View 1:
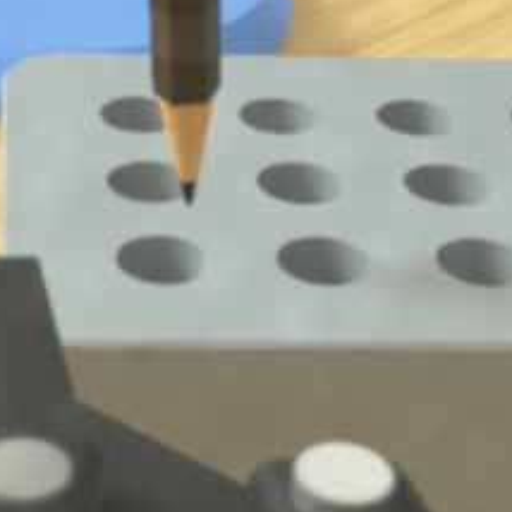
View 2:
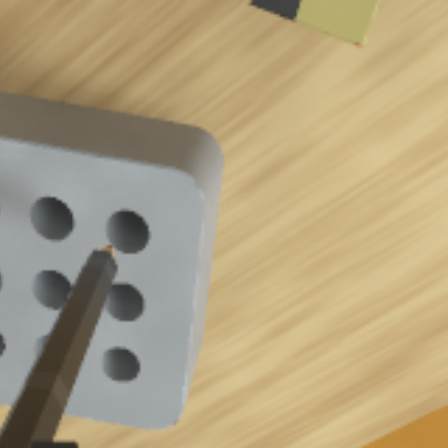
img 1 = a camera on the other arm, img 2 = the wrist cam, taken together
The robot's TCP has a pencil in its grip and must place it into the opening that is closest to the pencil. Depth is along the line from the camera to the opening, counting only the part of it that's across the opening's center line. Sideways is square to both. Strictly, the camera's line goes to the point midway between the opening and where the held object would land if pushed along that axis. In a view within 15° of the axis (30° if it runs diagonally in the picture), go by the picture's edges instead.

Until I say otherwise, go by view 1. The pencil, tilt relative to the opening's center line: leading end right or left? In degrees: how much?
right, 4.7°
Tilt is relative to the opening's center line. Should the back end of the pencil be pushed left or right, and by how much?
Right, 4.7°
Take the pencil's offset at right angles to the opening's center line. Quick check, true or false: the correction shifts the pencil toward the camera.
True
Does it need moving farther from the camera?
No.
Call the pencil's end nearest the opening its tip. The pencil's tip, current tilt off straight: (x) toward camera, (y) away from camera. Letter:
y
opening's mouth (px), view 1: [162, 259]
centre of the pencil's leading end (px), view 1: [189, 203]
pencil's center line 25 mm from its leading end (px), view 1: [184, 14]
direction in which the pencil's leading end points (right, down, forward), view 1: [0.05, 0.77, 0.63]
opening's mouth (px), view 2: [127, 232]
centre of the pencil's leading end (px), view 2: [110, 246]
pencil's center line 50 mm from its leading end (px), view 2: [77, 319]
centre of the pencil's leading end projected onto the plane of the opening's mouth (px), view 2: [116, 236]
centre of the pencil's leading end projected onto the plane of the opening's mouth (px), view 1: [185, 253]
